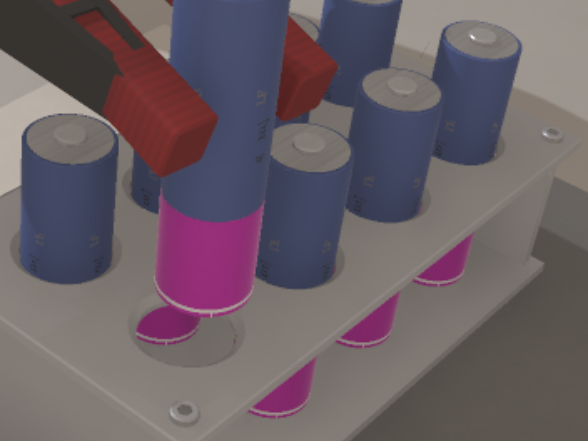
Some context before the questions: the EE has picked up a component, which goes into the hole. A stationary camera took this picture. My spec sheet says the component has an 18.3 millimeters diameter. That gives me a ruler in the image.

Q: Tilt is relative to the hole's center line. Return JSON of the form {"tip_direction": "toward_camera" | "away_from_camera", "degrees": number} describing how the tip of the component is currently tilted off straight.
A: {"tip_direction": "away_from_camera", "degrees": 2}
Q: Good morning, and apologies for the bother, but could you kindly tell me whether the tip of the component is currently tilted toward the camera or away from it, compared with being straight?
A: Away
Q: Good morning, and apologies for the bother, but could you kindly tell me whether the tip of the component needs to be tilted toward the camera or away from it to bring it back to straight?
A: Toward
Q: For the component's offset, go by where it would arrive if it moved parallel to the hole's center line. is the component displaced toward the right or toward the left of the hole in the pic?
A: toward the right
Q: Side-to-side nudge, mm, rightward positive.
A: -2.3 mm
